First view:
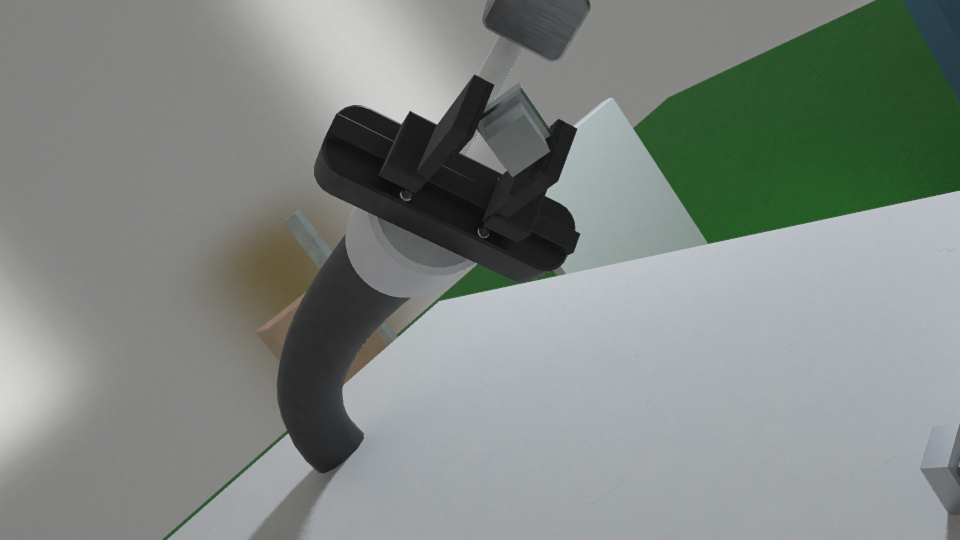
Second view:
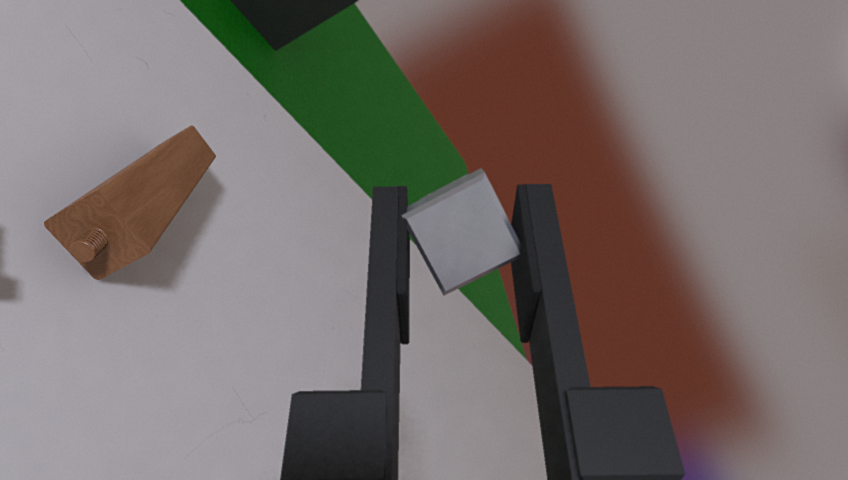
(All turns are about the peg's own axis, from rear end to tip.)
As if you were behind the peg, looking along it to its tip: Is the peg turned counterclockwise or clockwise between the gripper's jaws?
Counterclockwise
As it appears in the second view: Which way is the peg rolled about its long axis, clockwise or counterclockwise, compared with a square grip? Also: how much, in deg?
27° counterclockwise
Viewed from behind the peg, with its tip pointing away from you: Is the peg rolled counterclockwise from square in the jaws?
Yes
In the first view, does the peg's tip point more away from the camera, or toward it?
Toward
